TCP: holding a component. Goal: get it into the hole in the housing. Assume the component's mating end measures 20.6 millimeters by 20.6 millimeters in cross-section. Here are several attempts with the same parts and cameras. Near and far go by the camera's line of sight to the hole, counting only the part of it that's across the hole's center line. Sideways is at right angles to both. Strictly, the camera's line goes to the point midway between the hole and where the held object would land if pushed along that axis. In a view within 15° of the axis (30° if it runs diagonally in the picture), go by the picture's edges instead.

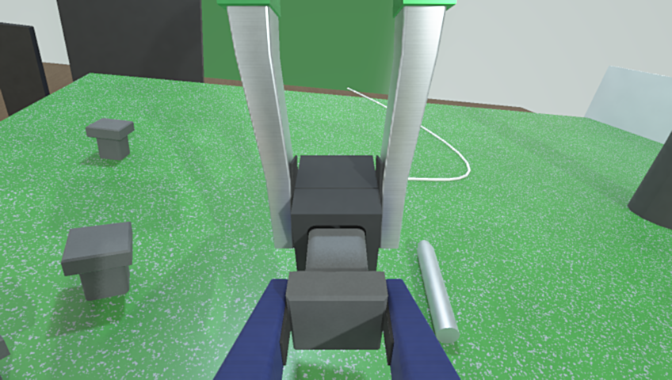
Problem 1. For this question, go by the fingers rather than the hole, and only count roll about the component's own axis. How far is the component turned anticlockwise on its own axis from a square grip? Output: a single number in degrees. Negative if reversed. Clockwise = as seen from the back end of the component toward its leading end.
0
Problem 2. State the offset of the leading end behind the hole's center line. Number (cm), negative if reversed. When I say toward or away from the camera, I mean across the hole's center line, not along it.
0.0
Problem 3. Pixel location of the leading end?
(336, 248)
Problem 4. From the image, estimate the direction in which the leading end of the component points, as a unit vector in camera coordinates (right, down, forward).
[0.00, -0.59, 0.80]

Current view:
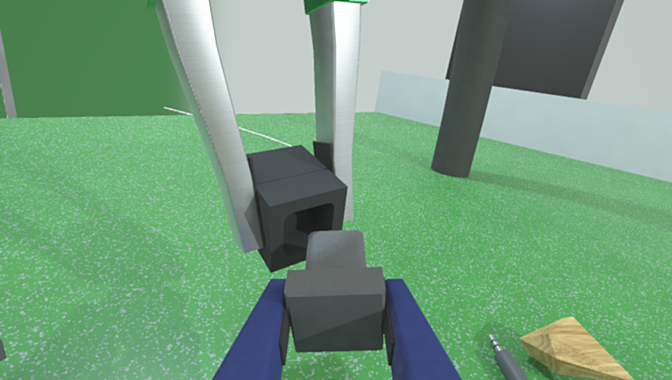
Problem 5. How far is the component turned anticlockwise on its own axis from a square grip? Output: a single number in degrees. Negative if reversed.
3
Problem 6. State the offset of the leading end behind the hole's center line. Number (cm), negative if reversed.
0.6
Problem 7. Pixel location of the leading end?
(336, 251)
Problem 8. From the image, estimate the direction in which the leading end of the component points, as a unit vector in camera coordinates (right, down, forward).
[0.00, -0.53, 0.85]

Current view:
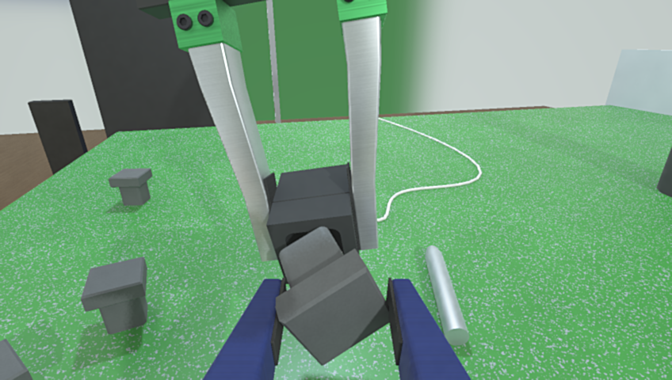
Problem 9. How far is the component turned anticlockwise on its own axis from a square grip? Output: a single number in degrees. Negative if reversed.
24
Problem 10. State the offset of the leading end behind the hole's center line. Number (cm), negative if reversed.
-0.4
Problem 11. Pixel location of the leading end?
(312, 255)
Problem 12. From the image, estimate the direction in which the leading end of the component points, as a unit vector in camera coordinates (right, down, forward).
[-0.35, -0.45, 0.82]

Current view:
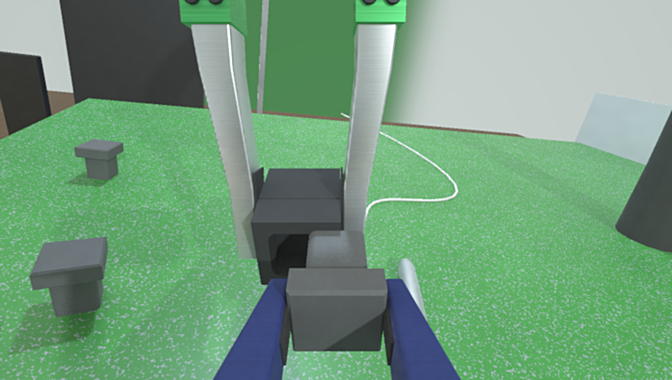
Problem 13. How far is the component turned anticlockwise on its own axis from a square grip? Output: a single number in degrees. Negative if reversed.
0
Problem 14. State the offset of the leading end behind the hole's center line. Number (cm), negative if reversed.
-0.4
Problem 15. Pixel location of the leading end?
(336, 251)
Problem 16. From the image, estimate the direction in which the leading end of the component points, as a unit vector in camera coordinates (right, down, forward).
[0.00, -0.53, 0.85]

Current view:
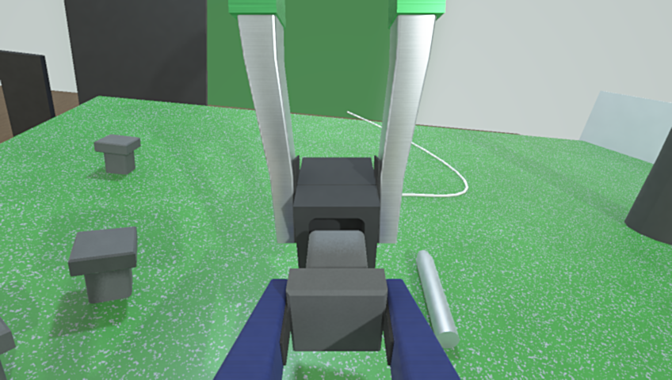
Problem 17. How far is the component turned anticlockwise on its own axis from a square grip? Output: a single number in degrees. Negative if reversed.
0
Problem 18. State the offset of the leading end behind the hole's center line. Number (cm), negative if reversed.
0.0
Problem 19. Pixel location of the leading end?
(336, 251)
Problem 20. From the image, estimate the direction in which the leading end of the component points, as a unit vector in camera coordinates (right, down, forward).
[0.00, -0.53, 0.85]

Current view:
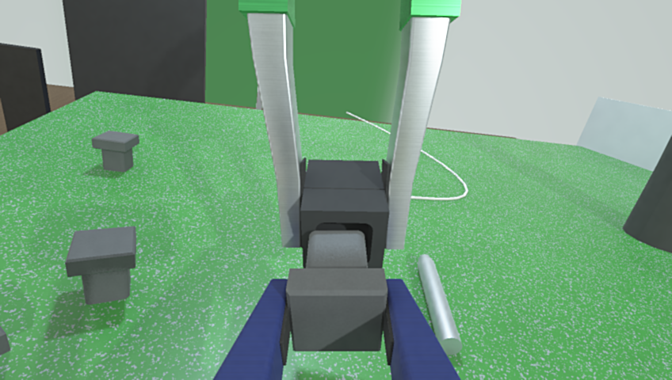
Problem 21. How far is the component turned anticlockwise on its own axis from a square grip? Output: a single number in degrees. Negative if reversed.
0
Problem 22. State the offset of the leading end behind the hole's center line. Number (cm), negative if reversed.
0.0
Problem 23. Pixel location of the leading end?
(336, 251)
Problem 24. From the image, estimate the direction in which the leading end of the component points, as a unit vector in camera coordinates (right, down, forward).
[0.00, -0.53, 0.85]

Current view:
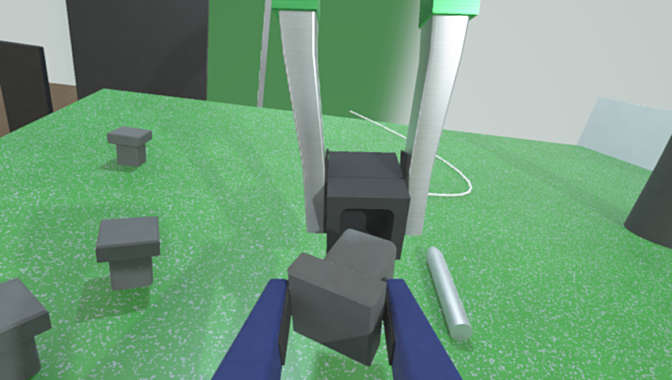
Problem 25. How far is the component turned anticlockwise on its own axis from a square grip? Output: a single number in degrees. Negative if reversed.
0
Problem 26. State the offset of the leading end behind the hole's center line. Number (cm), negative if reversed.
0.0
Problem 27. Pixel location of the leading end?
(368, 256)
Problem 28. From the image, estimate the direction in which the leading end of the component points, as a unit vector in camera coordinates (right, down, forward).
[0.46, -0.45, 0.76]

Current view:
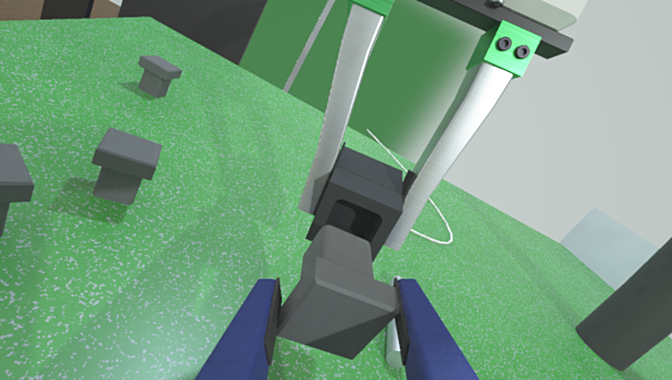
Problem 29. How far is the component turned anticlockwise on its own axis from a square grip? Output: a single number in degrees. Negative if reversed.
-29
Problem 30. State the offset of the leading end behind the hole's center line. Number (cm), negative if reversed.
-0.1
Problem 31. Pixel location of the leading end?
(336, 251)
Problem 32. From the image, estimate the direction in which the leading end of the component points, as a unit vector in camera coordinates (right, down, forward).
[0.00, -0.53, 0.85]
